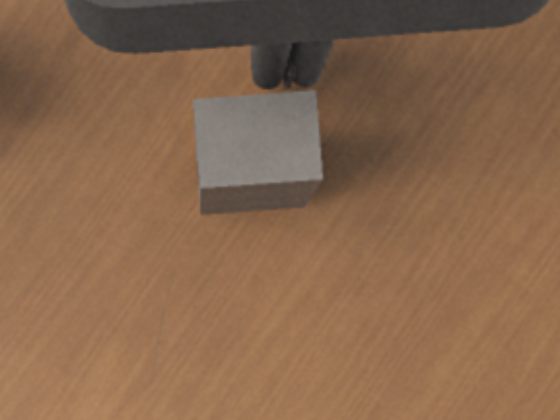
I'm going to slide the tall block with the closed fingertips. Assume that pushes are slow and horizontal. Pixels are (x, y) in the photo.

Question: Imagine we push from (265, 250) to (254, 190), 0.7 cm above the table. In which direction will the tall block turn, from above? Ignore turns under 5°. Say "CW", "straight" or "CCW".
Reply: straight
